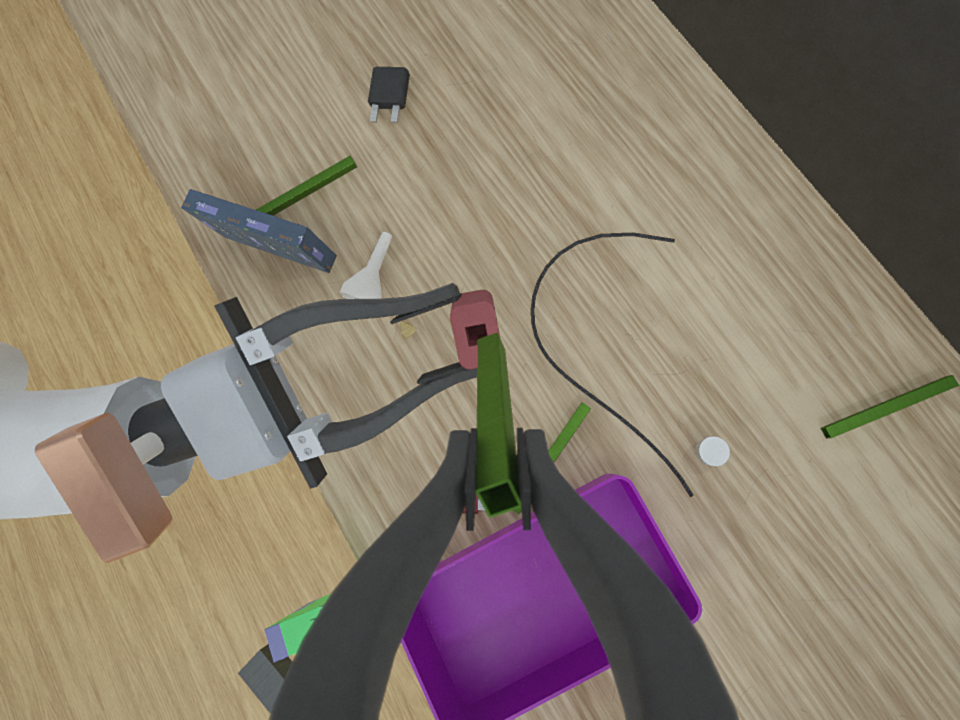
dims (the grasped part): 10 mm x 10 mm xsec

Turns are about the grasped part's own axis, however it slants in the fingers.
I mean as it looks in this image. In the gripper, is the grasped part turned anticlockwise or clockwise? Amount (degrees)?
anticlockwise, 21.7°
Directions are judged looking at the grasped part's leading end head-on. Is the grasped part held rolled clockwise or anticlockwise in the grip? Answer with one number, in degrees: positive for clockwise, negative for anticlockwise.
+21.7
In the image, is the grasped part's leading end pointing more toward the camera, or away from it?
away
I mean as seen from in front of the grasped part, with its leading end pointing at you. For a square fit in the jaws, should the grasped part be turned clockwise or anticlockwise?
anticlockwise
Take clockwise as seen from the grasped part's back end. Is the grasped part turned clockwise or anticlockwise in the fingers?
anticlockwise
